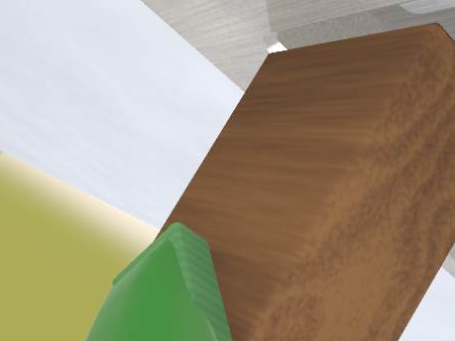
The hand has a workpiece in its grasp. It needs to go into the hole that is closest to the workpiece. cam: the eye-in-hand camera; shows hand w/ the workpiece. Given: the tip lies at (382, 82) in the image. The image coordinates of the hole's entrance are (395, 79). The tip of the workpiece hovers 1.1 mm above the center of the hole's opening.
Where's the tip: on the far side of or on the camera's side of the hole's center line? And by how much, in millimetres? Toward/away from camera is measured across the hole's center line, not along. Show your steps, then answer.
Tip at (382, 82), hole at (395, 79)
Gap along the axis ≈ 1.1 mm
Pushed straight in, it lands at (385, 76)
Its miss has a component of 1.9 px away from the camera
Scale that way ≈ 2.81 px/mm
Offset = 1.9 / 2.81 = 0.7 mm
Answer: far side, 0.7 mm
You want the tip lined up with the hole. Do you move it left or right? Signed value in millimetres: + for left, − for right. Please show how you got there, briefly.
Tip at (382, 82), hole at (395, 79)
Gap along the axis ≈ 1.1 mm
Pushed straight in, it lands at (385, 76)
Its miss has a component of 9.0 px left
Scale that way ≈ 5.78 px/mm
Offset = 9.0 / 5.78 = 1.6 mm
Answer: -1.6
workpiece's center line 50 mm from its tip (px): (239, 321)
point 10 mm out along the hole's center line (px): (366, 126)
